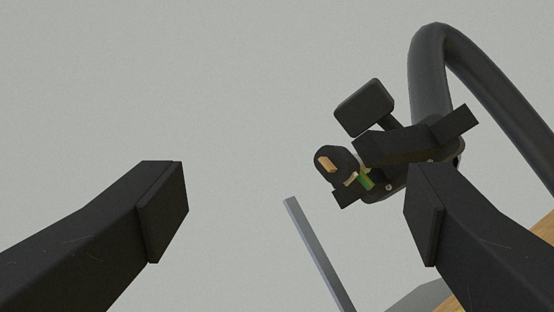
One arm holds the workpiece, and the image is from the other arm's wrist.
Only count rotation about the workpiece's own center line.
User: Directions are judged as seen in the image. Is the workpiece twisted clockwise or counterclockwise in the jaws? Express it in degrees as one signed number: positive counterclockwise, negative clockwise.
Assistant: 11
